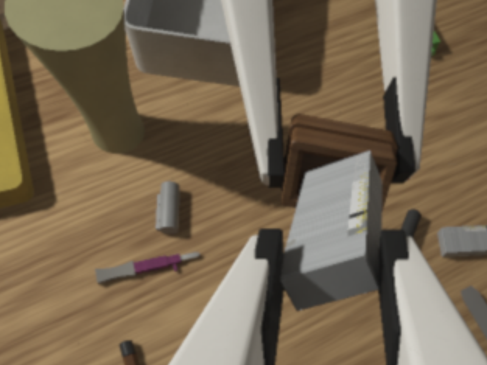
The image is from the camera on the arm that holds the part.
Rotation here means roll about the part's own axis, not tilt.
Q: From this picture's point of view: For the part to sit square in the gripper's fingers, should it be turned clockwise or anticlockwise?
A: clockwise
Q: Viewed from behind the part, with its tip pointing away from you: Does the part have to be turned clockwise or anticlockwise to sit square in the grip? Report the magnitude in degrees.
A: clockwise, 22°
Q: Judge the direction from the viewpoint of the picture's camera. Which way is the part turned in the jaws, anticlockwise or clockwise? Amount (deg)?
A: anticlockwise, 22°
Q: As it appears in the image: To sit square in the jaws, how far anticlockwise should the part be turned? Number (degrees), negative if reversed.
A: -22
